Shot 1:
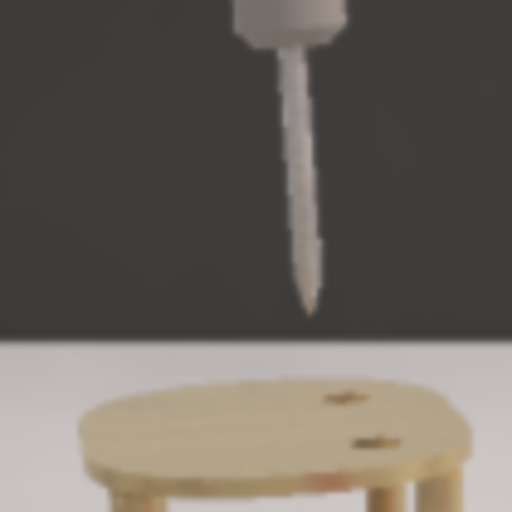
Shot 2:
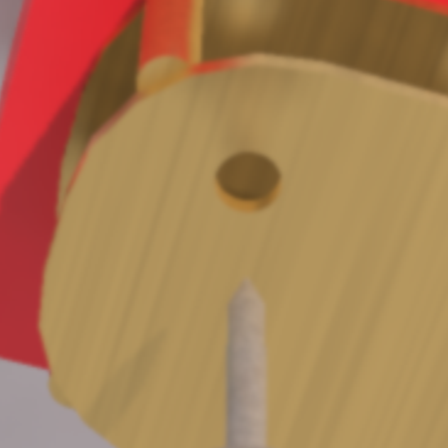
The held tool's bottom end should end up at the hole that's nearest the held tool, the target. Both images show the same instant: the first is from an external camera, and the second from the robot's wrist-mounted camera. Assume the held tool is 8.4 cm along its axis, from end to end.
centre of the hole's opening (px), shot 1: (344, 398)
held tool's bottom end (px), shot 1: (310, 314)
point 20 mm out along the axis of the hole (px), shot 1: (337, 219)
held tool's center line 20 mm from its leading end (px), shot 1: (297, 132)
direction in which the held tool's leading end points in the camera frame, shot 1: [0.07, 0.96, 0.26]
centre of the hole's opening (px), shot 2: (248, 182)
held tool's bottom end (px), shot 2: (246, 279)
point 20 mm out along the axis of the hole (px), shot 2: (248, 303)
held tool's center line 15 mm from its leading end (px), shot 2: (245, 384)
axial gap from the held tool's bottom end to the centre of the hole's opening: 9.8 mm
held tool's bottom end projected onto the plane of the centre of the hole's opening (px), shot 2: (246, 221)
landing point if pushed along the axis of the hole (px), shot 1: (314, 402)
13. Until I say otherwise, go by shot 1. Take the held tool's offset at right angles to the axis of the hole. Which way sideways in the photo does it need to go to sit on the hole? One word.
right
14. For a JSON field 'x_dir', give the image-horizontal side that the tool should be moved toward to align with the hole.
right
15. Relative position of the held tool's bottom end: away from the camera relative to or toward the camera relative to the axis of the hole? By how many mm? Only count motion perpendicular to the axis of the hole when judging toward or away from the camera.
toward, 1.3 mm
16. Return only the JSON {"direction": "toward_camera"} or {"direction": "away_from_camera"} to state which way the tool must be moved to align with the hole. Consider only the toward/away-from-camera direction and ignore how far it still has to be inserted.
{"direction": "away_from_camera"}
